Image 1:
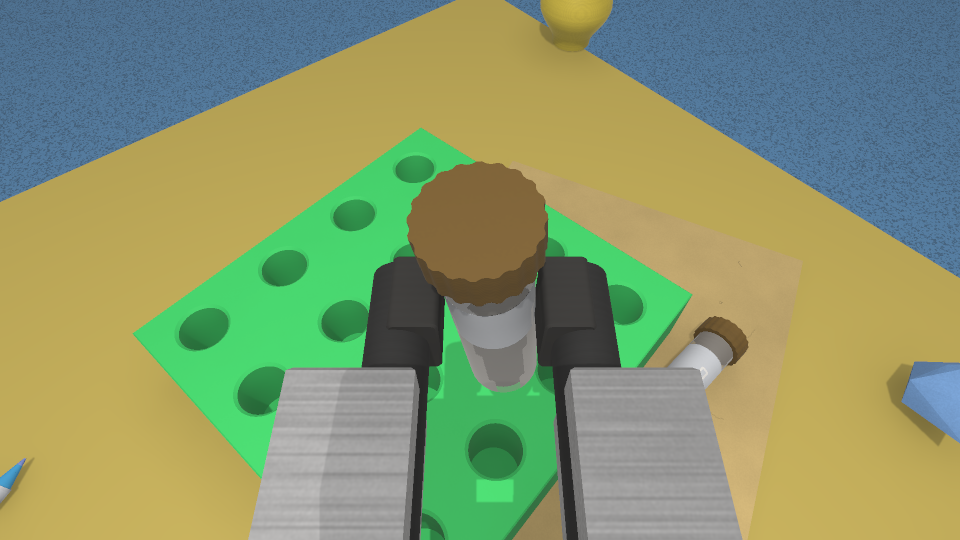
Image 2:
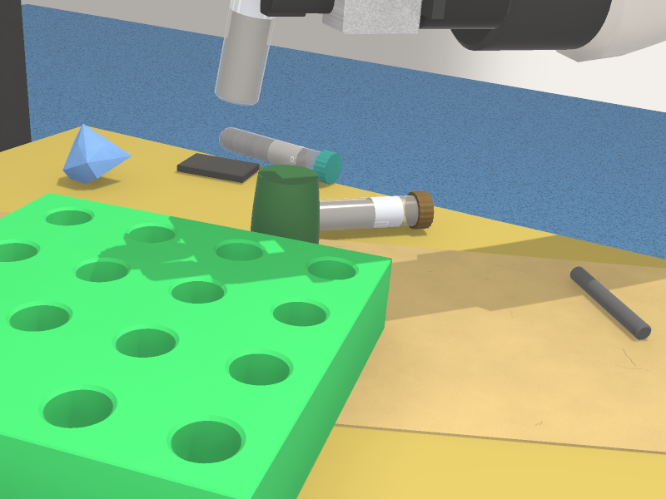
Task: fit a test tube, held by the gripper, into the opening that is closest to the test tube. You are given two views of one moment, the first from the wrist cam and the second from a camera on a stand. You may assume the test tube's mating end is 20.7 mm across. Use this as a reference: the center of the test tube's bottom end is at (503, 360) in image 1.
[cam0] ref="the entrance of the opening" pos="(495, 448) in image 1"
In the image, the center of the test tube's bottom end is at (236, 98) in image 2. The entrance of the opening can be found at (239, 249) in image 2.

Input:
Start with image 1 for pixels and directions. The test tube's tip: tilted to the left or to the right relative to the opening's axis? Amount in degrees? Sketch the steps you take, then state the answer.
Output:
Tip at (503, 360)
50 mm back along its center line: (490, 293)
If it were straight, that would be at (511, 269)
The difference has a component of 18.4 px to the left
At about 4.23 px/mm, that's 18.4 / 4.23 = 4.3 mm
Its upper end leans asin(4.3 / 50) = 5° that way, so its tip points to the right
Answer: 5° right
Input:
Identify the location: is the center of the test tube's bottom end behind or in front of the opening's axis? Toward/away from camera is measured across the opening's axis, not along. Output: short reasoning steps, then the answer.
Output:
Image 1: tip at (503, 360), opening at (495, 448)
Image 2: tip at (236, 98), opening at (239, 249)
Let g be the gap along the axis, d the offset away from image 1's camera, and s the offset to the right in image 1
s ≈ 0.3 mm
In image 1 it looks 26.6 mm out along the axis: 0.29 g + 0.96 d = 26.6
In image 2 it looks 70.8 mm out along the axis: 0.91 g - 0.1 d + 0.4 s = 70.8
Solving: g = 78.1 mm, d = 4.1 mm
Answer: Behind
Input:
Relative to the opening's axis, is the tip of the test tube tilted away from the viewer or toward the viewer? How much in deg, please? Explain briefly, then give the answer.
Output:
If it were straight, the test tube would be seen about 26° from end-on
It's seen about 19° from end-on
Its upper end leans 26 - 19 = 7° toward the viewer, so its tip points away from the viewer
Answer: 7° away
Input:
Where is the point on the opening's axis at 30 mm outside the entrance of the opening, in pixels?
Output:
(497, 425)
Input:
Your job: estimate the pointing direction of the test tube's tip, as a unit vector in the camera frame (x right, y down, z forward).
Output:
[0.10, 0.46, 0.88]
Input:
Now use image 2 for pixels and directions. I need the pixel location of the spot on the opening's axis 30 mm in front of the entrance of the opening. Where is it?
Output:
(241, 194)
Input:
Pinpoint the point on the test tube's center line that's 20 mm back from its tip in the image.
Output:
(244, 56)
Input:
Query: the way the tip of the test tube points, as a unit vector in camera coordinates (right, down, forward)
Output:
[-0.23, 0.87, 0.43]
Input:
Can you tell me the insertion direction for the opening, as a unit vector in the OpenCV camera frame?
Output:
[-0.08, 0.91, 0.41]
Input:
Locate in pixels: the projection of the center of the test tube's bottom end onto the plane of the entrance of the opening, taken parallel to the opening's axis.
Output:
(231, 250)
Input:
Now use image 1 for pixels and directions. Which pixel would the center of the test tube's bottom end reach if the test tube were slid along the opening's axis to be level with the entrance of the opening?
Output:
(497, 439)
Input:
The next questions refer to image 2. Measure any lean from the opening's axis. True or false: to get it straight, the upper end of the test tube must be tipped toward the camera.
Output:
False
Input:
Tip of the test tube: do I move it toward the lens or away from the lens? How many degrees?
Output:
Toward the lens, 3°
